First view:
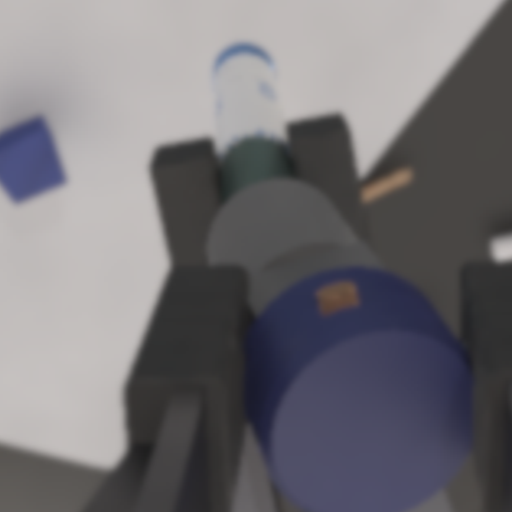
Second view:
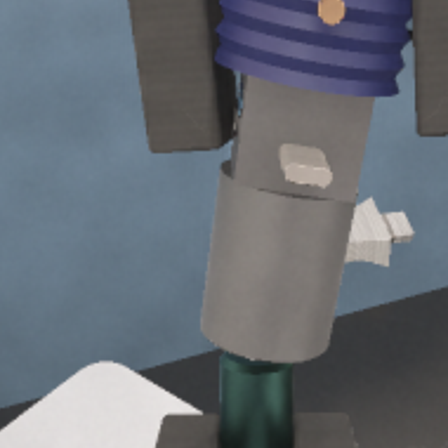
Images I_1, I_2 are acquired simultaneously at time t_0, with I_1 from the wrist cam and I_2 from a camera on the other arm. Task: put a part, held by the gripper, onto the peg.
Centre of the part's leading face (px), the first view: [275, 242]
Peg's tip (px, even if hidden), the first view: [263, 224]
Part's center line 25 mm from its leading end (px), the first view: [318, 320]
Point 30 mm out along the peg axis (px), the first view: [274, 308]
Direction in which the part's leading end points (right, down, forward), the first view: [-0.33, -0.36, 0.87]
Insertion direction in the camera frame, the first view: [-0.18, -0.33, 0.93]
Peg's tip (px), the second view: [256, 354]
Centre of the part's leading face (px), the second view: [264, 334]
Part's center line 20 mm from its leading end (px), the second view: [286, 201]
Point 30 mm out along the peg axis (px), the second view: [255, 148]
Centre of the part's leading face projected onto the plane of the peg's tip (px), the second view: [264, 358]
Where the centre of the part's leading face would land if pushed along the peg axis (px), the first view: [274, 233]
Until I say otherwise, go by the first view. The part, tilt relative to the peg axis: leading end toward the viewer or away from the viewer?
Toward
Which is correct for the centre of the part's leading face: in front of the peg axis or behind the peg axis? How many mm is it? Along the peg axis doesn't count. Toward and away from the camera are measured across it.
1.6 mm behind
